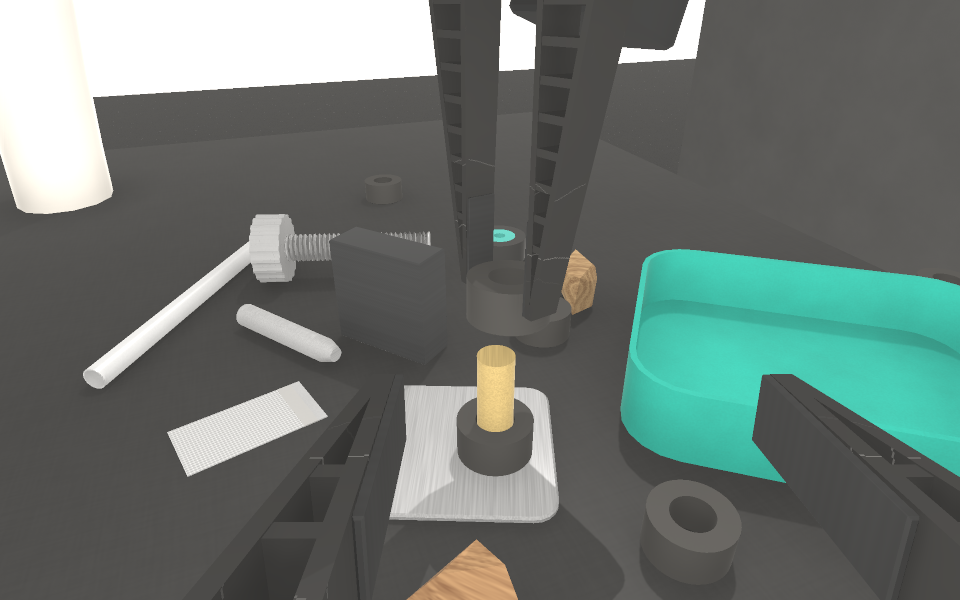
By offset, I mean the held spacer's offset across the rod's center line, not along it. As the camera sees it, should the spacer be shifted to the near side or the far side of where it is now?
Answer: the near side

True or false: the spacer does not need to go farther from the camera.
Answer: True

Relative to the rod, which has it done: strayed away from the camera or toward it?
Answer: away

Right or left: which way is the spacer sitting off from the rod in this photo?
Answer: right

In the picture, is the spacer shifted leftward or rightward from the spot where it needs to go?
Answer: It's shifted rightward.

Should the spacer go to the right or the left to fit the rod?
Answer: It should go to the left.

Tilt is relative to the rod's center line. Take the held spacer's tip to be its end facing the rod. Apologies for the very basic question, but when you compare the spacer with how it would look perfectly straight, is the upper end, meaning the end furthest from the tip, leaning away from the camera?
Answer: Yes
